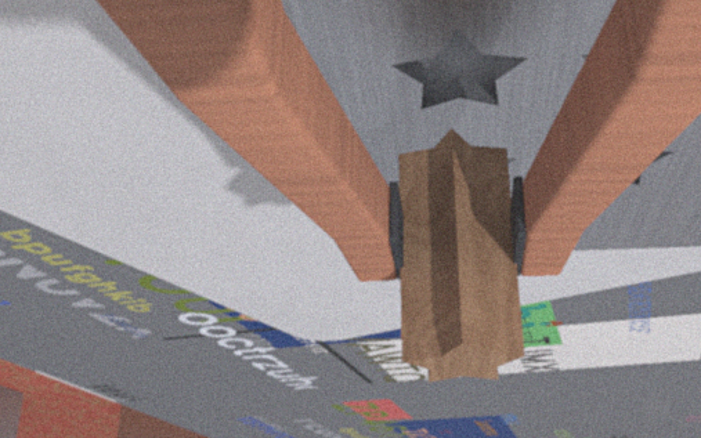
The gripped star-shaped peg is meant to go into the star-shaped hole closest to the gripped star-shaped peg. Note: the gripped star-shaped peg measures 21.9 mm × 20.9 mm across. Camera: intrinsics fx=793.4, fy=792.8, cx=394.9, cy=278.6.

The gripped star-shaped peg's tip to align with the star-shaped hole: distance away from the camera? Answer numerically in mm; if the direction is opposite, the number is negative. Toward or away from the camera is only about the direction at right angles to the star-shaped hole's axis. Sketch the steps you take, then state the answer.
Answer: Tip at [452, 160], star-shaped hole at [459, 75]
Gap along the axis ≈ 15.8 mm
Pushed straight in, it lands at [450, 96]
Its miss has a component of 21.0 px further from the camera
Scale that way ≈ 2.86 px/mm
Offset = 21.0 / 2.86 = 7.3 mm
Answer: -7.3

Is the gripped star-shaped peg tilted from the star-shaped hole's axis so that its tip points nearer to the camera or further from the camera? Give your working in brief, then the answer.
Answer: If it were straight, the gripped star-shaped peg would be seen about 60° from end-on
It's seen about 56° from end-on
Its tail end leans 60 - 56 = 4° nearer to the camera, so its tip points further from the camera
Answer: Further

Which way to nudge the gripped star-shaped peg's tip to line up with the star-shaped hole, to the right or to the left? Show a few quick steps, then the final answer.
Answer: Tip at [452, 160], star-shaped hole at [459, 75]
Gap along the axis ≈ 15.8 mm
Pushed straight in, it lands at [450, 96]
Its miss has a component of 9.0 px to the left
Scale that way ≈ 4.79 px/mm
Offset = 9.0 / 4.79 = 1.9 mm
Answer: Right

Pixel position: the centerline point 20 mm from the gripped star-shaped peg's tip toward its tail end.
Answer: [457, 246]

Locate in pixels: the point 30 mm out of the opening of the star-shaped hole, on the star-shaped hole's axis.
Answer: [463, 205]

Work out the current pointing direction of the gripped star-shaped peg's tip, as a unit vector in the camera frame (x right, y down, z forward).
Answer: [-0.01, -0.90, 0.43]
